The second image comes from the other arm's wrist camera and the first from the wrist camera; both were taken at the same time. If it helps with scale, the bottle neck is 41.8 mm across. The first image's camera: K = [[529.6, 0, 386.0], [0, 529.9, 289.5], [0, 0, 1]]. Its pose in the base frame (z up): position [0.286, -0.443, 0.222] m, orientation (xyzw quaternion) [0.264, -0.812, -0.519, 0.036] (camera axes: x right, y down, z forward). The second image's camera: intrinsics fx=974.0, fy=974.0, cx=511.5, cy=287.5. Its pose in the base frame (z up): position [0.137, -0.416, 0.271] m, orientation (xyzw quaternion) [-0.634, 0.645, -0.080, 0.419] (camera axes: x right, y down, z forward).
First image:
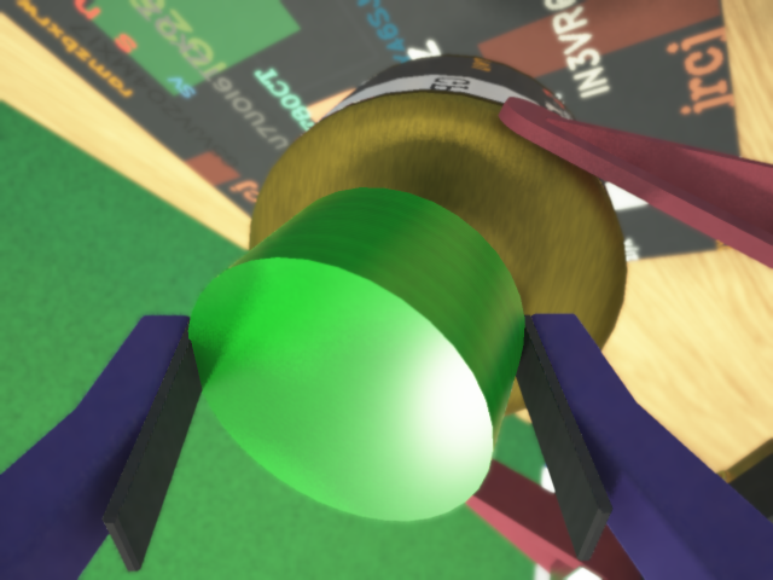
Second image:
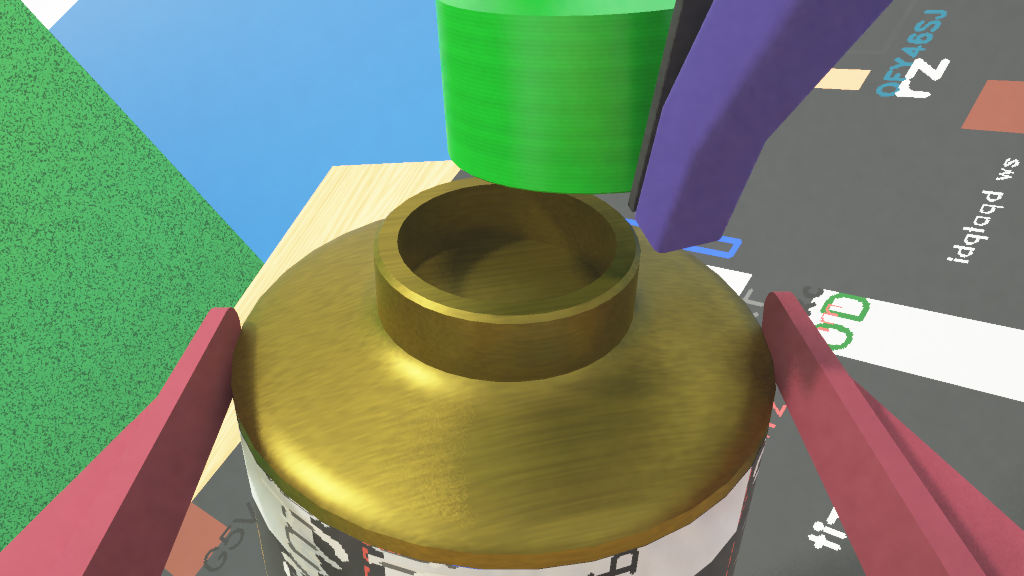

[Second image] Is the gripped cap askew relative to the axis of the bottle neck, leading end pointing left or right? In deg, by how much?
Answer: Right, 4.8 deg
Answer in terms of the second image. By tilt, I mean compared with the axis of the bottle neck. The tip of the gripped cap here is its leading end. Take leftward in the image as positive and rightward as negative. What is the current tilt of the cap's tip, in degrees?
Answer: -4.8°
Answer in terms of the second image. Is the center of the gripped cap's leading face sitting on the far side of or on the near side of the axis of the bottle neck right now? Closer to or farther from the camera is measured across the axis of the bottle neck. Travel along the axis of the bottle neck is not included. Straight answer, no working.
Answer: Far side
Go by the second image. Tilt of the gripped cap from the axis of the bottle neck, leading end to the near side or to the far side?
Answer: Near side
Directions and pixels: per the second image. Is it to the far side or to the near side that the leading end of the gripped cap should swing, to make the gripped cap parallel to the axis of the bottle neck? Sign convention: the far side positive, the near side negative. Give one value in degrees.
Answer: 9.2
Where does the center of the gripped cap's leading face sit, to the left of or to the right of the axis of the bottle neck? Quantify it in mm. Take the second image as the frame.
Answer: Right, 12.9 mm
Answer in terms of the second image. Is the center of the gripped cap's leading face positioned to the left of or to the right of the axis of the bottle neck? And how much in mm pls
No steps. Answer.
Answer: Right, 12.9 mm
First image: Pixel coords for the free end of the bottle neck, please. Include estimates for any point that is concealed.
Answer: (411, 339)
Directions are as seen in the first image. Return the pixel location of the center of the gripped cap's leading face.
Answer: (390, 313)
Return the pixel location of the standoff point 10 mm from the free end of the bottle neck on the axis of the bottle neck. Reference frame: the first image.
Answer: (402, 371)
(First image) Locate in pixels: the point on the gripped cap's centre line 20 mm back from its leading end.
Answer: (338, 388)
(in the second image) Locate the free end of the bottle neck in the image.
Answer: (507, 238)
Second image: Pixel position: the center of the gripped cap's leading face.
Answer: (595, 142)
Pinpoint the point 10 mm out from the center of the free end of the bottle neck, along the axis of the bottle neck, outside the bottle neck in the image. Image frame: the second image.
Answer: (508, 181)
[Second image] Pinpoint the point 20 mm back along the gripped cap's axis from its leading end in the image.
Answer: (593, 10)
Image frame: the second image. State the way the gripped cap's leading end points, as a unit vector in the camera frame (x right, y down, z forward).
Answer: [0.05, 0.90, 0.44]
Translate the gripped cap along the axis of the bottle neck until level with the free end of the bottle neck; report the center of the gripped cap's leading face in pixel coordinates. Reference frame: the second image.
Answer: (589, 213)
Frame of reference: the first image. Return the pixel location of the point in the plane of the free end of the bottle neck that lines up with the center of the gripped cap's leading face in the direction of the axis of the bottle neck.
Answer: (403, 275)
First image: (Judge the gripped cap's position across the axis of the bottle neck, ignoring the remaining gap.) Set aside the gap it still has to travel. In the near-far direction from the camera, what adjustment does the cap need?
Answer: Move it farther from the camera.
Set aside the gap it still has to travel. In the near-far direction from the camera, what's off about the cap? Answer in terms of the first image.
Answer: It's too near the camera.
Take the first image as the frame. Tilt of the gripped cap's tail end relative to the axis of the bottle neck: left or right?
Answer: Left
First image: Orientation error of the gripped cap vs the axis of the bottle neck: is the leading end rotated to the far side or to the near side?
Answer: Near side
